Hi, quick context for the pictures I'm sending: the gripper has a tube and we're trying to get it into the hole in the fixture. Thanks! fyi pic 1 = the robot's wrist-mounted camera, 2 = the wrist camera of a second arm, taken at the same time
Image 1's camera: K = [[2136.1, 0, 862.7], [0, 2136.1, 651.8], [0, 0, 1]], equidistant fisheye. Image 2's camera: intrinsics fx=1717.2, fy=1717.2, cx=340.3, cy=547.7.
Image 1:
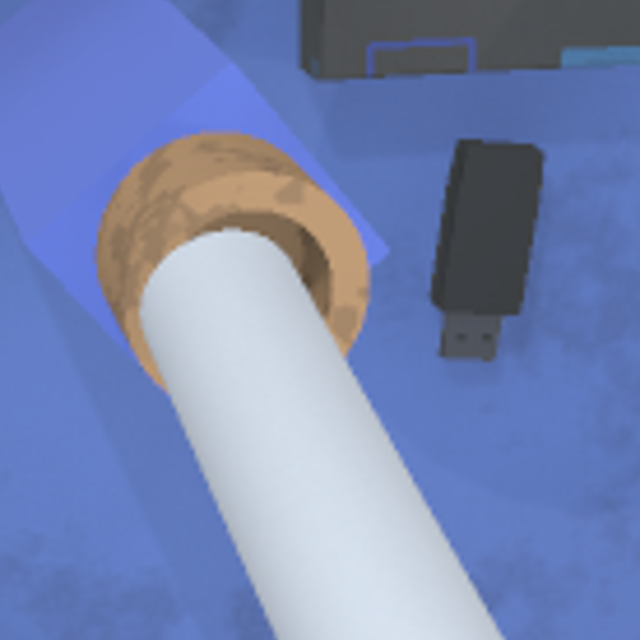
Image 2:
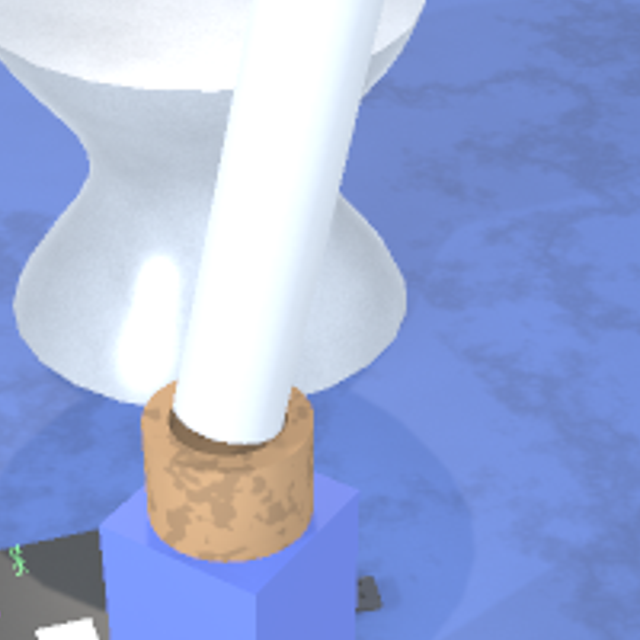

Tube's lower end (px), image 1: (219, 302)
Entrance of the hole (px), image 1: (248, 295)
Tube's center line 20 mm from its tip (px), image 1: (284, 435)
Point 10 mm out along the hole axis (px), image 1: (276, 332)
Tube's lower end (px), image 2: (228, 412)
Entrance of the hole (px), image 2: (227, 418)
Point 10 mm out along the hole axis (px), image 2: (225, 353)
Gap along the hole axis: 3.4 mm
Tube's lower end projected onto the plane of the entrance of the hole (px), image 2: (229, 434)
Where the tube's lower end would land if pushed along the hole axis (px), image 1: (210, 290)

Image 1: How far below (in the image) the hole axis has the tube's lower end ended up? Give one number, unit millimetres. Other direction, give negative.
-1.1

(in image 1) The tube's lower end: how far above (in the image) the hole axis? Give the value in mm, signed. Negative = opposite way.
+1.1

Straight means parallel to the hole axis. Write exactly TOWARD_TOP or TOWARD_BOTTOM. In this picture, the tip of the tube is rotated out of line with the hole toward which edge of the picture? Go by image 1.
TOWARD_TOP

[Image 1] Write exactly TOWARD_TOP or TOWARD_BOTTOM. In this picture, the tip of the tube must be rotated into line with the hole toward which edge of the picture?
TOWARD_BOTTOM
